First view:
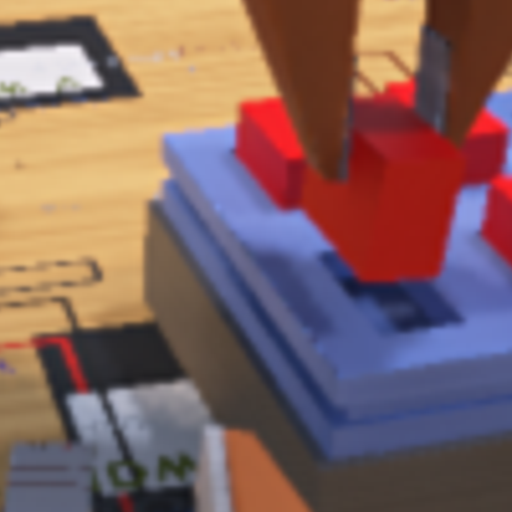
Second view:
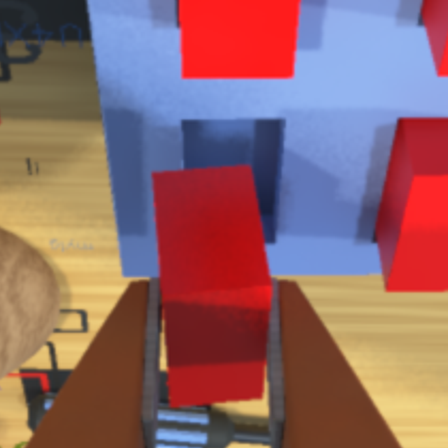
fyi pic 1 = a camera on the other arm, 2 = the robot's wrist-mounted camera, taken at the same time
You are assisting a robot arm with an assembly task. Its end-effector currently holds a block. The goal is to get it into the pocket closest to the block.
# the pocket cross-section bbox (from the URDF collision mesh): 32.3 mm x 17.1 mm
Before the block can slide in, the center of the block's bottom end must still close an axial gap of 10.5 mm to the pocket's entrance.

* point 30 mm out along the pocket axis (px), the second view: (236,330)
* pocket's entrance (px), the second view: (231,186)
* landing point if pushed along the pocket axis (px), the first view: (361,289)
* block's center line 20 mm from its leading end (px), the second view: (214,330)
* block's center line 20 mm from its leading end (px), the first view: (386,145)
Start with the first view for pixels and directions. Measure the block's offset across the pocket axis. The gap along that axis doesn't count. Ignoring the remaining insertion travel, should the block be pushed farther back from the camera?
Yes.
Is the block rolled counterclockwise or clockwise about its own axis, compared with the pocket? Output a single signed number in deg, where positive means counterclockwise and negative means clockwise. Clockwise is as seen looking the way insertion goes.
0
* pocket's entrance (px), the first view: (387,286)
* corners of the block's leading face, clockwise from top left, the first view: (299,209), (370,205), (440,277), (362,282)
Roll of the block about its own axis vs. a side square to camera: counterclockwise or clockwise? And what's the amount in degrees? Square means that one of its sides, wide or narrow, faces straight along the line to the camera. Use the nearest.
counterclockwise, 29 degrees
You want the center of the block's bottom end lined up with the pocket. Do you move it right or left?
right
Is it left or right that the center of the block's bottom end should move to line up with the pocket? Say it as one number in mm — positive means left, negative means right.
-5
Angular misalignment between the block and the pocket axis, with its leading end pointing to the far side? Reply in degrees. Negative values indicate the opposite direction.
-3
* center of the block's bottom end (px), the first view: (366,242)
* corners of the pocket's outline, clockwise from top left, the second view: (180,119), (286,118), (275,244), (184,244)
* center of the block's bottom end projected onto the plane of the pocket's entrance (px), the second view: (201,185)
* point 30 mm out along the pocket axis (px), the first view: (404,146)
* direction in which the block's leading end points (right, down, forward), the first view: [-0.05, 0.85, 0.52]
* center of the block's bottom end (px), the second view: (202,232)
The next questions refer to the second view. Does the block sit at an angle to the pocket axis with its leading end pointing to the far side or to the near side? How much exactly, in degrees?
far side, 1 degree
